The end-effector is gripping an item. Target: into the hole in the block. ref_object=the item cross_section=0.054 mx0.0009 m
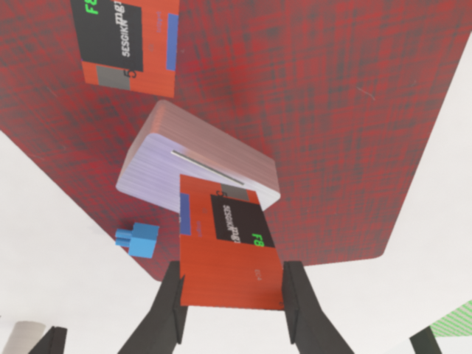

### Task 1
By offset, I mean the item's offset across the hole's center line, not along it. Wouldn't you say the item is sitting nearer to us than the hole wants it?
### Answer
No
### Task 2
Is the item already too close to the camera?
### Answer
No
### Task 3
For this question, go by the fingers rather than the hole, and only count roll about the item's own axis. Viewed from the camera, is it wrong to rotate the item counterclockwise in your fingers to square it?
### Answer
No
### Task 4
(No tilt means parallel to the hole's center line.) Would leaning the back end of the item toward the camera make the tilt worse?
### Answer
Yes
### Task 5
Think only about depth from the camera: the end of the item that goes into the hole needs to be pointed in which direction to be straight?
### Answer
Toward the camera
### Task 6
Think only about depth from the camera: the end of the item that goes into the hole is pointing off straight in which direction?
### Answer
Away from the camera
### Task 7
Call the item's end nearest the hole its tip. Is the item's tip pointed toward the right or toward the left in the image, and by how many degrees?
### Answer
Toward the left, 7°
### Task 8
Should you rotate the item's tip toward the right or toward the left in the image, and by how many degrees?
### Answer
Toward the right, 7°
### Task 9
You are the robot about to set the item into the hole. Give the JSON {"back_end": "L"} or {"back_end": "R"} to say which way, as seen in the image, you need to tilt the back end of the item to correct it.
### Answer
{"back_end": "L"}
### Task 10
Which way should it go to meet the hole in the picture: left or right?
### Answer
Left
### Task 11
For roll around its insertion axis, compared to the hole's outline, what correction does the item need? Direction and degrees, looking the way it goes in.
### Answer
Clockwise 12°
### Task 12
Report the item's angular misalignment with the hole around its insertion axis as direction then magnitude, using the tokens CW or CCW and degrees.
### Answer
CCW 12
